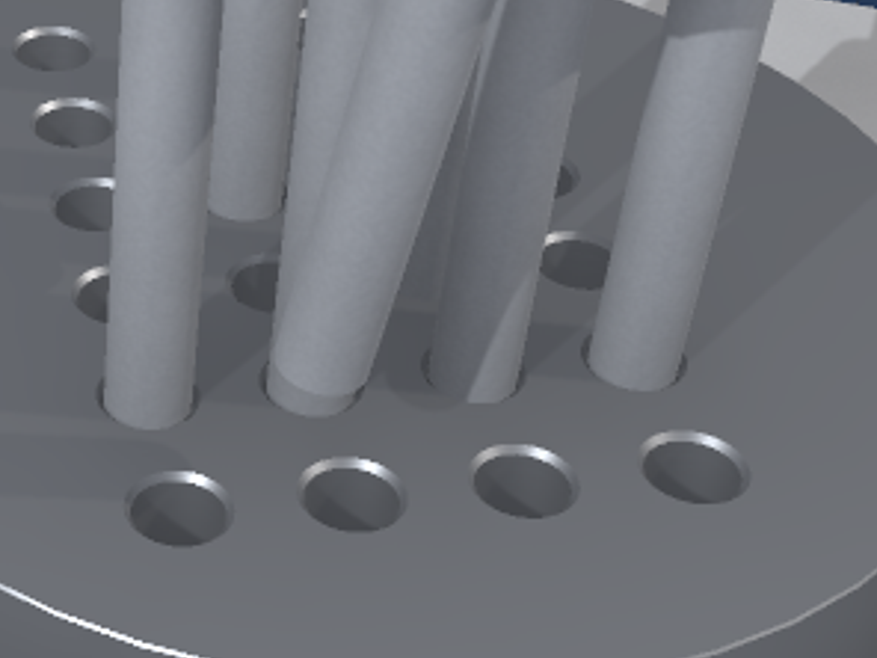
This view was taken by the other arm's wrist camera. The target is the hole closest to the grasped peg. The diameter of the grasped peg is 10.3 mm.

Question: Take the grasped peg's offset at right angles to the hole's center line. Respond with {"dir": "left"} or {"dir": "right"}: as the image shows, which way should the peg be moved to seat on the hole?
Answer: {"dir": "right"}

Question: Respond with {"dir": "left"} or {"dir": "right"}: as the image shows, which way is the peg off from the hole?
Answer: {"dir": "left"}

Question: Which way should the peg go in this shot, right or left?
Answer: It should go right.

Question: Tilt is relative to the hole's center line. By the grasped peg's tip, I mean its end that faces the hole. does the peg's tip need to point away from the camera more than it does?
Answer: no

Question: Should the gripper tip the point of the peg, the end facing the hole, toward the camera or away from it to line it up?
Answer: Toward the camera

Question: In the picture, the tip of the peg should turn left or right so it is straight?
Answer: right
